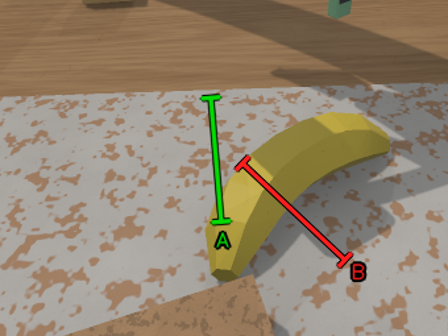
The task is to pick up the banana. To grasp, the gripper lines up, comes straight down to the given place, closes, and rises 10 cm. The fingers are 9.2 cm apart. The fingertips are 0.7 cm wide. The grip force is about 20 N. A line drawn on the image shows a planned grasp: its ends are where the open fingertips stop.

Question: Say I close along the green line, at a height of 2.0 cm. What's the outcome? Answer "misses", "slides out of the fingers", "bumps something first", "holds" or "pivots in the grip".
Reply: bumps something first
